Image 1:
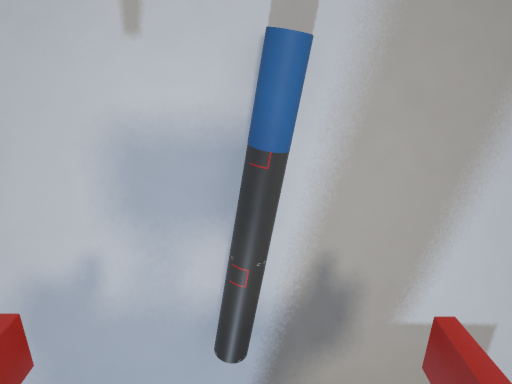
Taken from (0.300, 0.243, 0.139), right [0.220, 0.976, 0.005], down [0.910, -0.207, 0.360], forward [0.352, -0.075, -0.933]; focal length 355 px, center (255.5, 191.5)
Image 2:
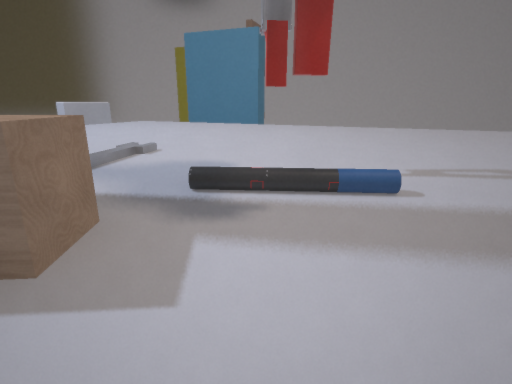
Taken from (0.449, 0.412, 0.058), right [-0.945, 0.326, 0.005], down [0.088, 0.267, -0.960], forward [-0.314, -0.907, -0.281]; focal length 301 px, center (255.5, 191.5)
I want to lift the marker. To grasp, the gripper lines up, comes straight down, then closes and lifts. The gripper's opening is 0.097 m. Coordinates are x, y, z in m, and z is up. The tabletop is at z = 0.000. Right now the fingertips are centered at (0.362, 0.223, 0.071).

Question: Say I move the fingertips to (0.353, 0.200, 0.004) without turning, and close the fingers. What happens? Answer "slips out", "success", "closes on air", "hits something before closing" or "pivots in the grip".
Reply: success

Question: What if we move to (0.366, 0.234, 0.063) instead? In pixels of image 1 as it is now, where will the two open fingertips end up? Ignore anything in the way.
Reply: (93, 320) and (458, 323)

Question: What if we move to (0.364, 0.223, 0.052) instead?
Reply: (69, 298) and (398, 300)

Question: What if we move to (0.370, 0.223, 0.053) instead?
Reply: (77, 315) and (401, 317)

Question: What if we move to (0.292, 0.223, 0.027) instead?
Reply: (11, 42) and (346, 46)

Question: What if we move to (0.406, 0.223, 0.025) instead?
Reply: (143, 338) and (381, 339)

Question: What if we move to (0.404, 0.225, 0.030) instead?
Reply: (143, 343) and (391, 344)
